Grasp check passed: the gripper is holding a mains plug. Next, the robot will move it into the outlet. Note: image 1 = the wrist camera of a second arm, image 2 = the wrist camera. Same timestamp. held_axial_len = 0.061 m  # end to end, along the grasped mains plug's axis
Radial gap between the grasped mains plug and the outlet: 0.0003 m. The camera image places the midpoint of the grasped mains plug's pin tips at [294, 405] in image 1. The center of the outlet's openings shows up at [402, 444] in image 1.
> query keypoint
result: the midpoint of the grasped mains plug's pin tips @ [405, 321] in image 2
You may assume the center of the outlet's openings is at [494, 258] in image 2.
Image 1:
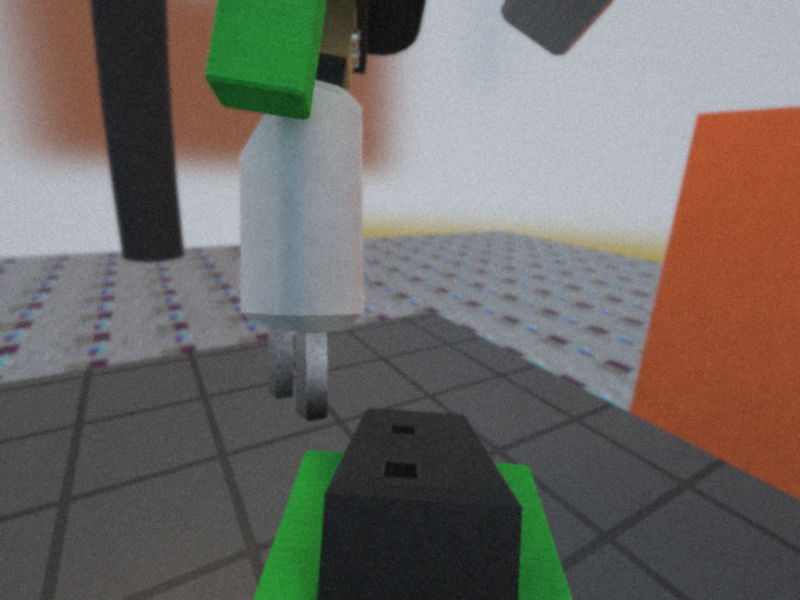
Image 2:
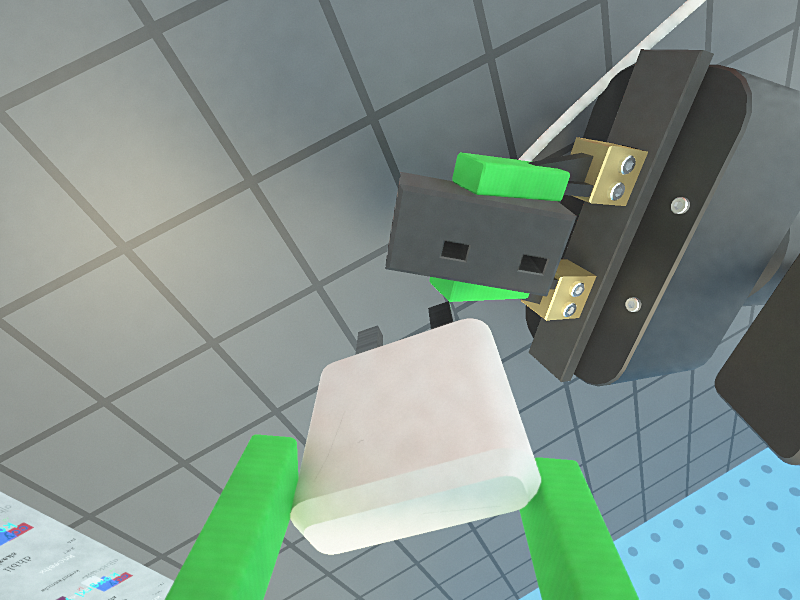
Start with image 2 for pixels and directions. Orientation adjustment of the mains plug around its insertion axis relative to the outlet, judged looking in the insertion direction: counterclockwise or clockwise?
clockwise

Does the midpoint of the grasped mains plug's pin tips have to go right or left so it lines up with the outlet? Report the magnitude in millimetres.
Right, 28.0 mm

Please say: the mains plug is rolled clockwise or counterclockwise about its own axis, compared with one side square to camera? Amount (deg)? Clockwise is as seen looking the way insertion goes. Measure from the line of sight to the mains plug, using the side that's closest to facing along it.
Counterclockwise, 20 degrees

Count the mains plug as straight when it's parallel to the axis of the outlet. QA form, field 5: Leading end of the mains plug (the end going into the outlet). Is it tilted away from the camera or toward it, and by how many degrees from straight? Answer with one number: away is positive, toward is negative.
-5°

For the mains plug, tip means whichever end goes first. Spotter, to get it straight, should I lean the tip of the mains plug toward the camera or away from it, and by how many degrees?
Away from the camera, 5°

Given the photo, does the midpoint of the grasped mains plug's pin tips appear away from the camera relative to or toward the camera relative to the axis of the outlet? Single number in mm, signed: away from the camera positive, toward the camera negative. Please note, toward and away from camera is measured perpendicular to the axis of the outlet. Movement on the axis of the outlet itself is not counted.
+13.8

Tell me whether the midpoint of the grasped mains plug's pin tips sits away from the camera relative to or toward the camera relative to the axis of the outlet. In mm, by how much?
Away, 13.8 mm

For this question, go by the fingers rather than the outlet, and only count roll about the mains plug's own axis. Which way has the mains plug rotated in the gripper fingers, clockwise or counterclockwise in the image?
Counterclockwise

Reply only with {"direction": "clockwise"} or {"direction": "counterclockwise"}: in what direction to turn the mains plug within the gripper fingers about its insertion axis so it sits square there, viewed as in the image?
{"direction": "clockwise"}

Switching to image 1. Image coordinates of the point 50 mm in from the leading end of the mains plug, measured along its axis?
[292, 172]

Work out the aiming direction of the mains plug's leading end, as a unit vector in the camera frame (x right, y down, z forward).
[0.01, 1.00, -0.01]

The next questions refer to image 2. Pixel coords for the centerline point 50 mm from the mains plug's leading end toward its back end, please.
[410, 465]

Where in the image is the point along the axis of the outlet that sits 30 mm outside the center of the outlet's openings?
[519, 309]

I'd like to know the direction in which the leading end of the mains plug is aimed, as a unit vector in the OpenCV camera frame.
[-0.01, -0.51, 0.86]

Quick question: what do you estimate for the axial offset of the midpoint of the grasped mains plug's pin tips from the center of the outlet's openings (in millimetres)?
0.9 mm

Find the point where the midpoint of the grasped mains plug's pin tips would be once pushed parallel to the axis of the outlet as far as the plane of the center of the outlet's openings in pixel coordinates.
[405, 319]

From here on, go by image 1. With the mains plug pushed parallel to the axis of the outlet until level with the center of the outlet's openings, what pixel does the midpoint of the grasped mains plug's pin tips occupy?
[294, 409]

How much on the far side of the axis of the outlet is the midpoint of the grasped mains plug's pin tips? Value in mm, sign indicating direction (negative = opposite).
+23.7
